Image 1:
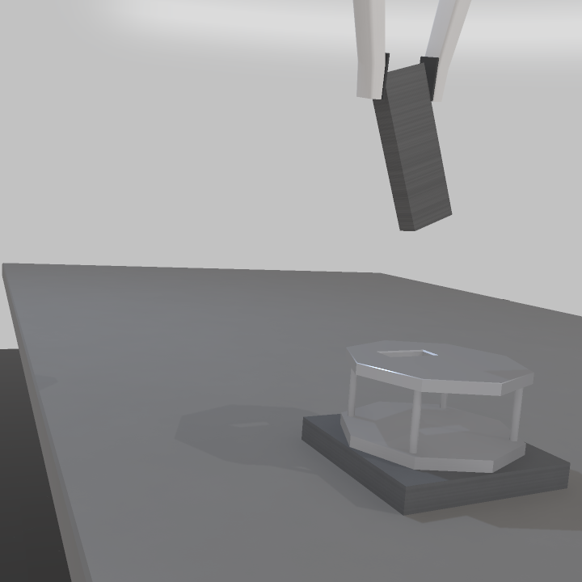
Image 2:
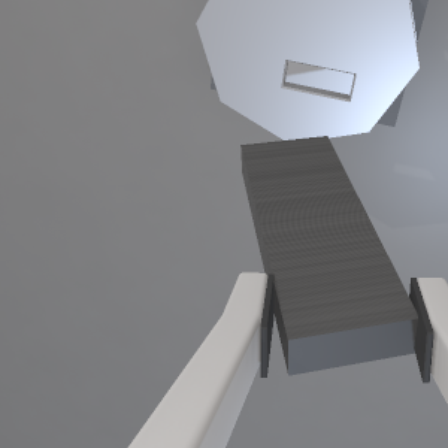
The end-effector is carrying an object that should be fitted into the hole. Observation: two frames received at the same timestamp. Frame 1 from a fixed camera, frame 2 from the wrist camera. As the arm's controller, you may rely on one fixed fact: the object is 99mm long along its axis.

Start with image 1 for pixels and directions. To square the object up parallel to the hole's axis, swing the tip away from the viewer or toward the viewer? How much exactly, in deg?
Toward, 13°

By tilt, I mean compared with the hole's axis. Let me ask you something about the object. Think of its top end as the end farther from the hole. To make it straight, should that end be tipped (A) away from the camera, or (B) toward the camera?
A

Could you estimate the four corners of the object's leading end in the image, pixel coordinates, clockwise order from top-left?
[399, 230], [436, 214], [452, 214], [414, 231]

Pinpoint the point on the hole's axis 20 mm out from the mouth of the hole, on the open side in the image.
[410, 324]

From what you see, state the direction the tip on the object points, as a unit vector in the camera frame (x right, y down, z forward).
[0.24, 0.93, 0.27]

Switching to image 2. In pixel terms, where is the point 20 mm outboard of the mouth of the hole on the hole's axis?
[313, 95]

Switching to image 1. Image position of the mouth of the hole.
[407, 353]

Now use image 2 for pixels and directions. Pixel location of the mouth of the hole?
[318, 81]

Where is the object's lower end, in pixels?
[284, 154]

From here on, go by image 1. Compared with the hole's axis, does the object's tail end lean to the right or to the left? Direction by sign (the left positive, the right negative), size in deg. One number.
16

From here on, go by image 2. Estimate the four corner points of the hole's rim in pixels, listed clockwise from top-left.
[287, 61], [354, 75], [349, 100], [283, 86]

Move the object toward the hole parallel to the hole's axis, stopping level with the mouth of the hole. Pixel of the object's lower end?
[311, 76]

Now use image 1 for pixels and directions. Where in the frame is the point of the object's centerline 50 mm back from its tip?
[411, 147]

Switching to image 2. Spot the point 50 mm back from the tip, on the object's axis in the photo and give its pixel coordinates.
[312, 231]

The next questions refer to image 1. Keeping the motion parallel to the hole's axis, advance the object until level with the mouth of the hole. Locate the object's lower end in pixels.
[414, 353]

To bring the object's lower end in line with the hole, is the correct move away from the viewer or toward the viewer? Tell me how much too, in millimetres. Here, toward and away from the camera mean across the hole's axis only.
Toward, 1 mm

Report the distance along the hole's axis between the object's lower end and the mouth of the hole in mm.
88 mm

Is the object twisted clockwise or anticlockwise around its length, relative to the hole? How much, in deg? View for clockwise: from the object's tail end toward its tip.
Anticlockwise, 9°

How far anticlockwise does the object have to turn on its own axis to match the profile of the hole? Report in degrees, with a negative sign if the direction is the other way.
-9

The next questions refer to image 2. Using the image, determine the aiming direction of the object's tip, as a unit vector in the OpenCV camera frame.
[-0.20, -0.48, 0.85]

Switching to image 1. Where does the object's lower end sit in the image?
[426, 222]

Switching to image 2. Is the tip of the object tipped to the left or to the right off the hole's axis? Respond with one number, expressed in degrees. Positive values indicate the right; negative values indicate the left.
-20

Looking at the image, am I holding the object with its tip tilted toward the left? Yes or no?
Yes

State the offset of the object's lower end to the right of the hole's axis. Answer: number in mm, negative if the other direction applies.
-5
